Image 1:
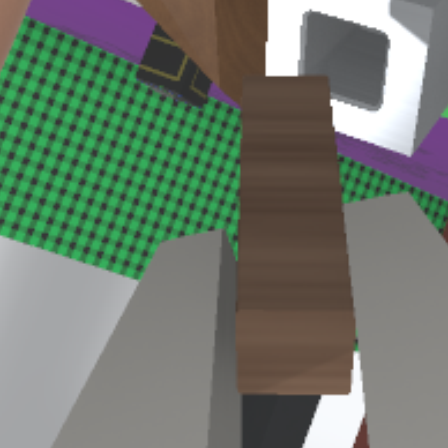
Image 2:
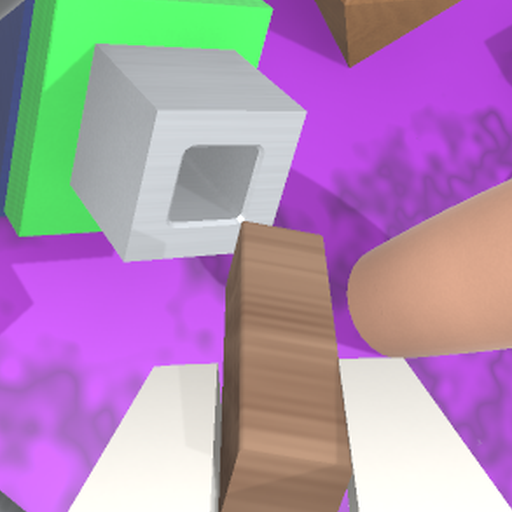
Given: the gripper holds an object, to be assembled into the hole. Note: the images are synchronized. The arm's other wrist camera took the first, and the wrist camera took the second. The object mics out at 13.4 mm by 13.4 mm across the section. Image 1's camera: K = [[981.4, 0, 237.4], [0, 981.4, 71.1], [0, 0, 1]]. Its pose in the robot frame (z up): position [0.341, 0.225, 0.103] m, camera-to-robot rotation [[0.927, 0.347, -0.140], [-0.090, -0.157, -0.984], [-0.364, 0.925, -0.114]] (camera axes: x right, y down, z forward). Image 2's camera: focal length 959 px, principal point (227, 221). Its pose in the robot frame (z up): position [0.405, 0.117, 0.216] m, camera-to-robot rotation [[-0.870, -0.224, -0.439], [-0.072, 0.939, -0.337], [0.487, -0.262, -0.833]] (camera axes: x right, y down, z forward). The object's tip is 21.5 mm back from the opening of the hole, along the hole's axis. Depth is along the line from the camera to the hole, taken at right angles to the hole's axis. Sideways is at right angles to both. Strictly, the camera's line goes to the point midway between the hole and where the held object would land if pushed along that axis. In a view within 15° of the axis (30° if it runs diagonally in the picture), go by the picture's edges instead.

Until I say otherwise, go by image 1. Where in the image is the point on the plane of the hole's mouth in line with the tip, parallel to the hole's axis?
(342, 52)
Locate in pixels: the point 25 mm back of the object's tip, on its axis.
(288, 210)
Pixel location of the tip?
(284, 111)
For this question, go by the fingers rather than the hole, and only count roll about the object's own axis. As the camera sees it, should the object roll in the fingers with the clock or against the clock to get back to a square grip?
against the clock
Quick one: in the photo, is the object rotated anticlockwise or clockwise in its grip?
It's rotated clockwise in its grip.
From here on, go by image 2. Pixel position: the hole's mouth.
(215, 186)
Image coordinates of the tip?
(273, 262)
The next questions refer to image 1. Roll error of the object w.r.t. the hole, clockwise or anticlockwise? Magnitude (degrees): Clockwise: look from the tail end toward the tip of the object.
2 degrees anticlockwise
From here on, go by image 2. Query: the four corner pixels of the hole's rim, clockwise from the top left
(187, 149), (262, 148), (241, 220), (168, 225)
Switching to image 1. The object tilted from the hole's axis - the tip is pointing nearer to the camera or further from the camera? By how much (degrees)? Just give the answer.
18 degrees further
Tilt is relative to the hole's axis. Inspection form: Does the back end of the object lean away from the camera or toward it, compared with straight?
The back end leans 18° toward the camera.
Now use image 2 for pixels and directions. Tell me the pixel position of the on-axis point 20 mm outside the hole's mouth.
(271, 247)
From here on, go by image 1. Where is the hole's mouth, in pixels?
(341, 61)
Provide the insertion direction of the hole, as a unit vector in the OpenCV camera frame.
[0.50, -0.45, 0.74]
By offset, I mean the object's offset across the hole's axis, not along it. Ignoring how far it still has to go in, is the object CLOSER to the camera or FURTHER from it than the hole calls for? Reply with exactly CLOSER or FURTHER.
CLOSER
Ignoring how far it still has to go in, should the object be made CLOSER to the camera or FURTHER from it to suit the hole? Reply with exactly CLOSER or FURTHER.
FURTHER
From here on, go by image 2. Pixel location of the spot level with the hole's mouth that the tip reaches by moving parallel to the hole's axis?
(213, 195)
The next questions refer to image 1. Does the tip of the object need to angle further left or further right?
Further right
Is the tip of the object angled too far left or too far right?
Too far left
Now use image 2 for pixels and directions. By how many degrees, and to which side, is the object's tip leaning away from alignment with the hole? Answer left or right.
20 degrees, right
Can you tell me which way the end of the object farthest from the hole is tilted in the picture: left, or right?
Left
